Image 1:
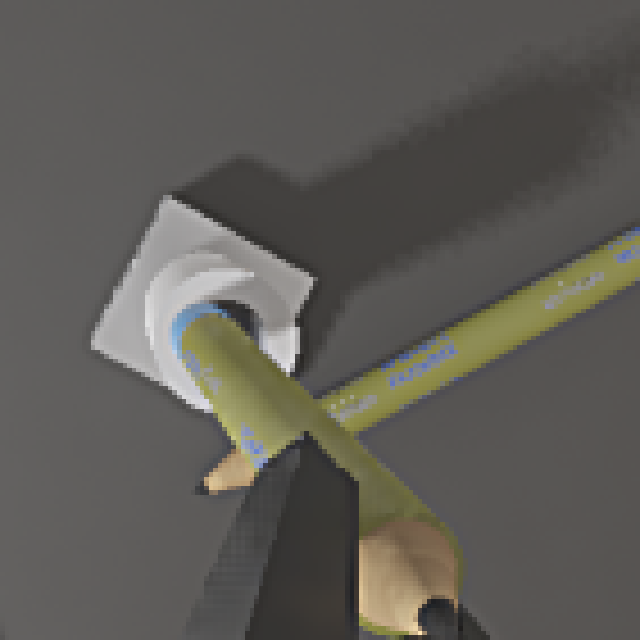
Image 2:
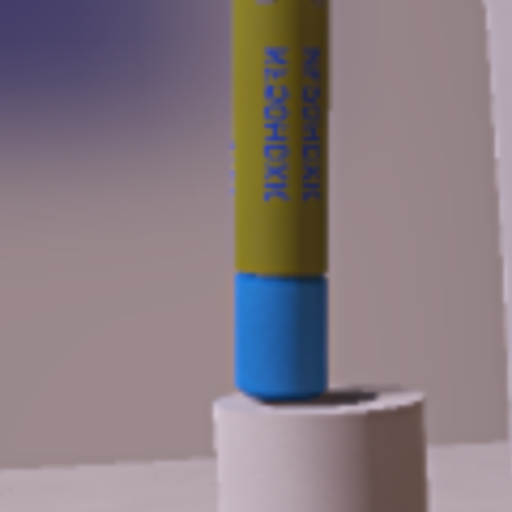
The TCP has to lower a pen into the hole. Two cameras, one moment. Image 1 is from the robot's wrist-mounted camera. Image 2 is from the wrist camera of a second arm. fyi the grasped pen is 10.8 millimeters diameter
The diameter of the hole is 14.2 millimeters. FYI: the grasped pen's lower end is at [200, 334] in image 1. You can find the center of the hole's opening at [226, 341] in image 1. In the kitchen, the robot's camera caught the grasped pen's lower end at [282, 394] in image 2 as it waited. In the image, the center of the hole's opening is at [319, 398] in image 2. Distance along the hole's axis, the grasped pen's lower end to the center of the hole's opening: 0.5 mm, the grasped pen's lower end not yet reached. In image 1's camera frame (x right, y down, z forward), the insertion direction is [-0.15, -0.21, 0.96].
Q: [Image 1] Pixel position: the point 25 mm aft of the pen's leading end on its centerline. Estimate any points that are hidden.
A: [221, 358]

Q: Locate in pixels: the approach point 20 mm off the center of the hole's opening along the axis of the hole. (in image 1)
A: [236, 356]

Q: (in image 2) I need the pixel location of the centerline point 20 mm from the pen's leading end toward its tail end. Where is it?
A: [281, 220]

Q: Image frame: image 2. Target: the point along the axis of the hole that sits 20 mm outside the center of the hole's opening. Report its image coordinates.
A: [309, 223]

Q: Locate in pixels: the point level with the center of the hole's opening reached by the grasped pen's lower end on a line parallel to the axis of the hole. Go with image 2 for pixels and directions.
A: [282, 398]

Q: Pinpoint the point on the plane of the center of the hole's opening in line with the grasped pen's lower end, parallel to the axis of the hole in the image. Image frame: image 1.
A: [200, 333]

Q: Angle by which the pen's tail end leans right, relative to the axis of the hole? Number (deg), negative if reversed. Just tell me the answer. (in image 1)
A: 3

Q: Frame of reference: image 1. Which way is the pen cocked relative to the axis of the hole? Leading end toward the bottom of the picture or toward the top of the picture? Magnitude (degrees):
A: up, 2 deg

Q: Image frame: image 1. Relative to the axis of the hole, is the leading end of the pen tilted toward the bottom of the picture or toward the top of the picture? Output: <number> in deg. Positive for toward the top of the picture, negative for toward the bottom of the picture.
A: 2

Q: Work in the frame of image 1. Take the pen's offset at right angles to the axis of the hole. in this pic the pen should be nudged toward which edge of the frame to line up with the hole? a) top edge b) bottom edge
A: b
